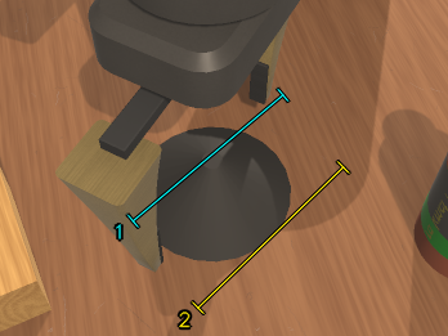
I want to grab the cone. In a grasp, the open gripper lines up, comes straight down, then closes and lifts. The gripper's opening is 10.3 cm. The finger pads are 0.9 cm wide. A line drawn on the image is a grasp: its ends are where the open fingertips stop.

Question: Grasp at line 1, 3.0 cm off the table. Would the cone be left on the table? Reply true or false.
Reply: true
